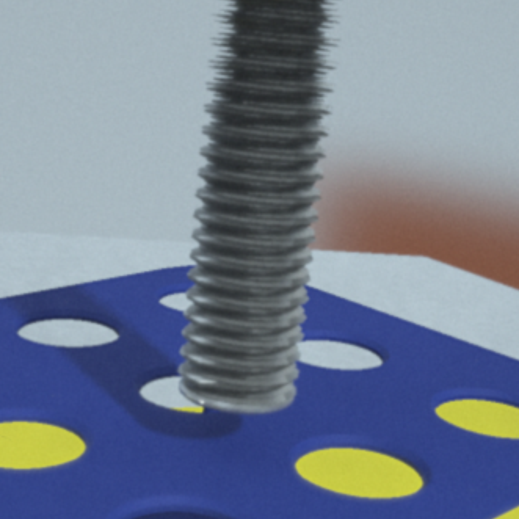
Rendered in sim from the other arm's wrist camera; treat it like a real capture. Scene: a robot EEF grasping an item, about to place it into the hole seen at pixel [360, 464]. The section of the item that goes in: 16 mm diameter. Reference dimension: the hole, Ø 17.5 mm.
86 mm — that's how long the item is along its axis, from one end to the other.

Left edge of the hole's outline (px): (296, 456)
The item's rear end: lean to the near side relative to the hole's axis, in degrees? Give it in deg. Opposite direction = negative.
-3.1
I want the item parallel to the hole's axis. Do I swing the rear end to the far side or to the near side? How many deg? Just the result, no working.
Near side, 3.1°
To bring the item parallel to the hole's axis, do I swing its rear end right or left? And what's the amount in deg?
Left, 0.6°
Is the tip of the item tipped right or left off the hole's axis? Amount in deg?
Left, 0.6°
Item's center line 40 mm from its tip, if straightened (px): (266, 81)
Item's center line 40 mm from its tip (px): (270, 80)
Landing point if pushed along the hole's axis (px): (230, 451)
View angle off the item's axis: 70.9°
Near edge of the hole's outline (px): (360, 493)
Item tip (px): (235, 394)
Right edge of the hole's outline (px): (424, 472)
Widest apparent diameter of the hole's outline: 130 px
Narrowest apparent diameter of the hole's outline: 54 px
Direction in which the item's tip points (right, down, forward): [-0.09, 0.92, 0.37]
